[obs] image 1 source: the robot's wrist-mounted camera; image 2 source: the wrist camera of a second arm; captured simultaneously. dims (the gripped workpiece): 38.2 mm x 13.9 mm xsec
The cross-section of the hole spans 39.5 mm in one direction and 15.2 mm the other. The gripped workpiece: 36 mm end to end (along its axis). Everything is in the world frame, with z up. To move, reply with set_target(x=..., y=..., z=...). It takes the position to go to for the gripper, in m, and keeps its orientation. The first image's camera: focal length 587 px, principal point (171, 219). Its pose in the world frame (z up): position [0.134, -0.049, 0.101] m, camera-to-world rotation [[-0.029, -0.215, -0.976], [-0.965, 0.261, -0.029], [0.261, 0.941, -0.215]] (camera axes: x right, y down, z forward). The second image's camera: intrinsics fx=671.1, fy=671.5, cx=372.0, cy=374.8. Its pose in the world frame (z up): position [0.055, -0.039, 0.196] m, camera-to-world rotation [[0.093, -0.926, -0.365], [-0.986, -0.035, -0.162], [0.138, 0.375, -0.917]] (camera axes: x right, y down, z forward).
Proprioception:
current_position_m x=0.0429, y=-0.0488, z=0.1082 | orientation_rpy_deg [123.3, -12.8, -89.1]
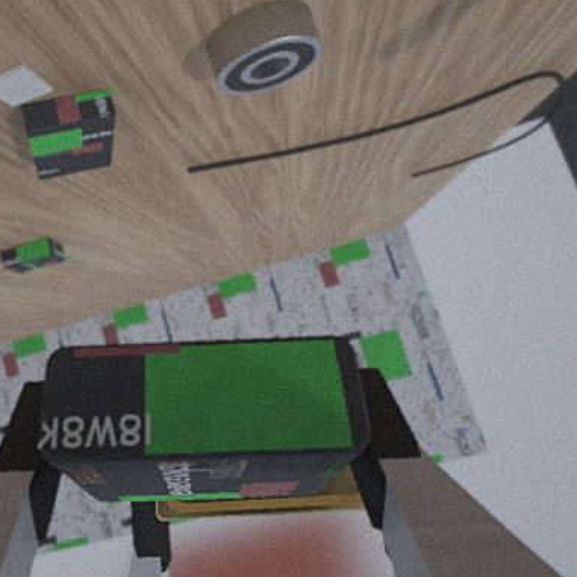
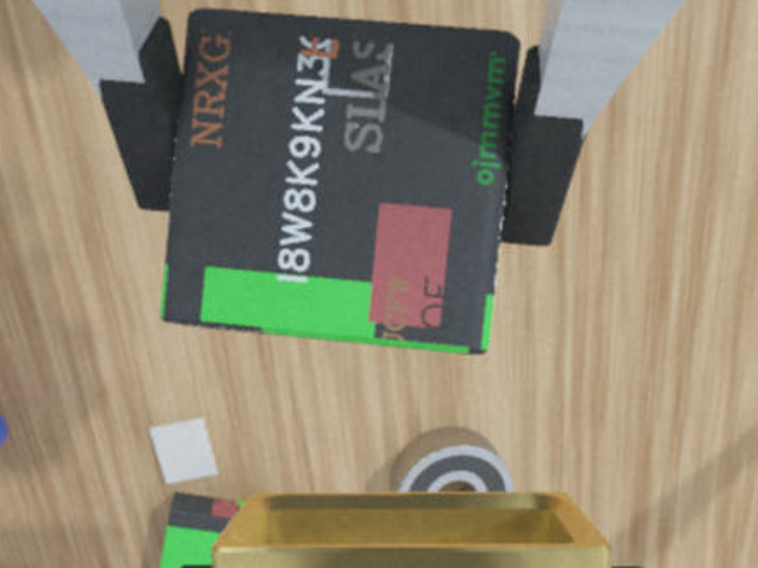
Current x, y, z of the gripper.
x=0.0429, y=-0.0488, z=0.1082
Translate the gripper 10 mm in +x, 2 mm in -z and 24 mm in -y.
set_target(x=0.0529, y=-0.0728, z=0.1062)
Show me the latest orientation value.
[123.3, -12.8, -89.1]
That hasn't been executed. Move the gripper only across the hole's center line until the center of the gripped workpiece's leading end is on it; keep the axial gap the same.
set_target(x=0.0440, y=-0.0583, z=0.1096)
